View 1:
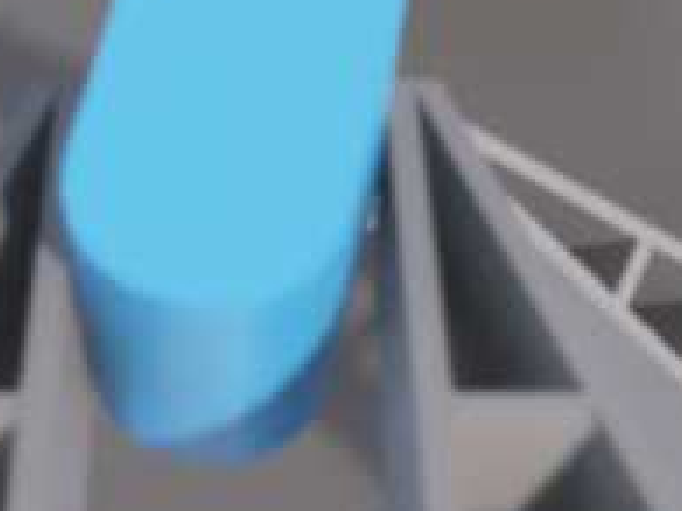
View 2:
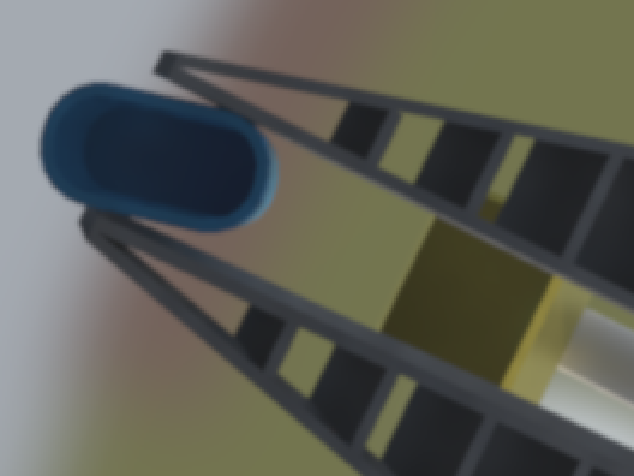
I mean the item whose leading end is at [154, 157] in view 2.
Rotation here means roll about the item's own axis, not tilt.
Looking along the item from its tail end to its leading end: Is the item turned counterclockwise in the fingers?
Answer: No

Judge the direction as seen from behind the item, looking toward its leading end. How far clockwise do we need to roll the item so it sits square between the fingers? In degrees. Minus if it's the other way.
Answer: -13

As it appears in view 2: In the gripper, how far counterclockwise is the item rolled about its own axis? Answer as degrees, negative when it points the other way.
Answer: 13

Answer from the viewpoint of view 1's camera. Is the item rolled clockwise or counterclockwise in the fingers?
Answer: Clockwise
